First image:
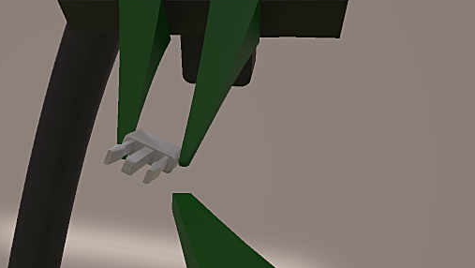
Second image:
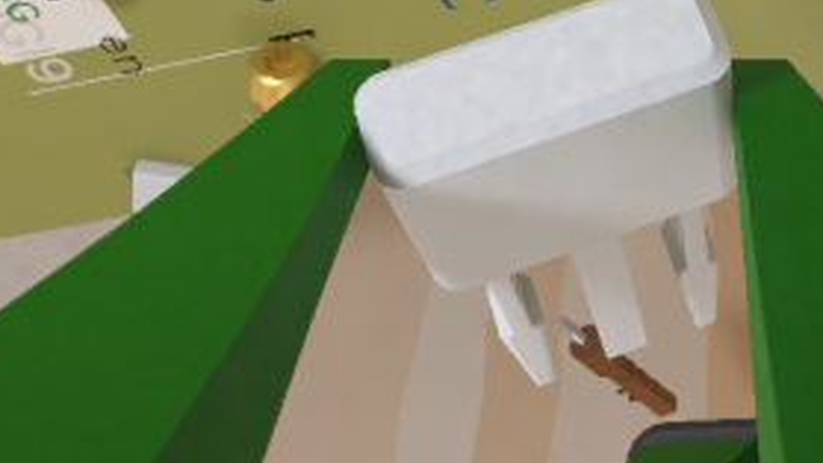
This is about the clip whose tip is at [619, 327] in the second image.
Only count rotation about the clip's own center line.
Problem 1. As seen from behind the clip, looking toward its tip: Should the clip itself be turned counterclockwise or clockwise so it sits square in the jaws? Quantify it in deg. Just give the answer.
clockwise, 20 degrees
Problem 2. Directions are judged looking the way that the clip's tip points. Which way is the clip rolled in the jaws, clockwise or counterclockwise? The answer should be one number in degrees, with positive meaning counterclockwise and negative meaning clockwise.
20
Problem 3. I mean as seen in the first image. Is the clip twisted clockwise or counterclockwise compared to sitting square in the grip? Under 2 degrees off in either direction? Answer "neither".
clockwise
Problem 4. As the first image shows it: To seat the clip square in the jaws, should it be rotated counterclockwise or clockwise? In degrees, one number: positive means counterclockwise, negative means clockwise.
20
